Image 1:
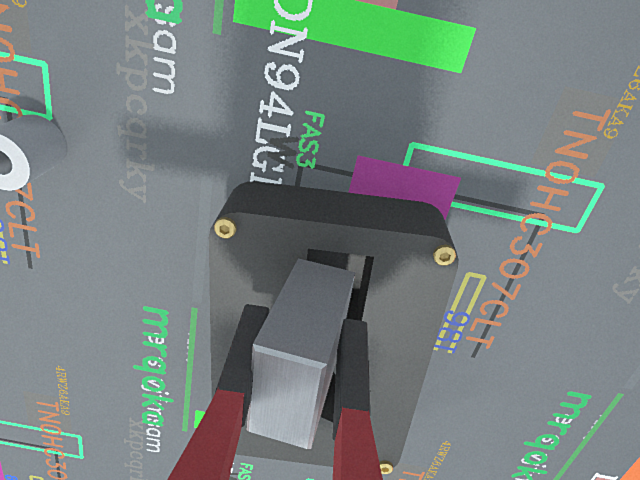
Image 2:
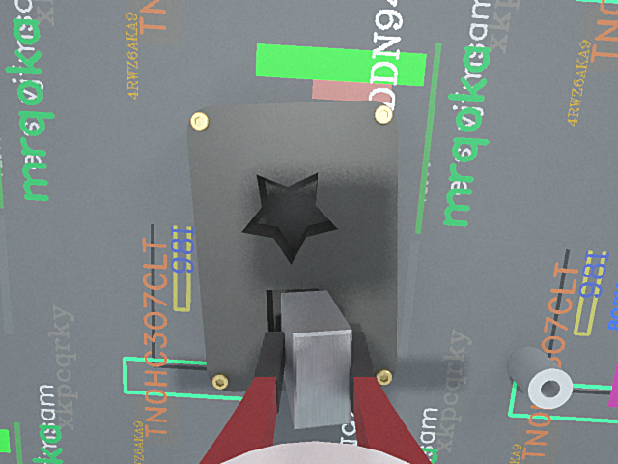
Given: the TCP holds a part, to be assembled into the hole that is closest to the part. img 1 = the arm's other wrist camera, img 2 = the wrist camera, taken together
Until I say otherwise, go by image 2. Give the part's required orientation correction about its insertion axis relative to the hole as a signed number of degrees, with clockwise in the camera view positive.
-2°
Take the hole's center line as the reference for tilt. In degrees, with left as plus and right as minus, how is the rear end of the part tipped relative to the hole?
-9°
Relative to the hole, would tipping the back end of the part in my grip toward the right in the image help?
No
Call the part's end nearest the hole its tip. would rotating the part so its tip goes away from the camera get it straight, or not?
no
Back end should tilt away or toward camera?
away
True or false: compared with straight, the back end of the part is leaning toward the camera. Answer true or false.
true
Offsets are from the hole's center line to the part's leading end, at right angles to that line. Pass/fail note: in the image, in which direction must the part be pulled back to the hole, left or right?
Left
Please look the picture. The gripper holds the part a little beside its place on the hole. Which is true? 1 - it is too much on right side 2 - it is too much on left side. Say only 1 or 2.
1
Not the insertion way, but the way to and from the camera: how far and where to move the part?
1.8 mm farther from the camera
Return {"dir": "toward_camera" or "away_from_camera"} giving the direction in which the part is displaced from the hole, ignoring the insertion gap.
{"dir": "toward_camera"}
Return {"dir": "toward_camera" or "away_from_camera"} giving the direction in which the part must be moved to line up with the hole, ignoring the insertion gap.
{"dir": "away_from_camera"}
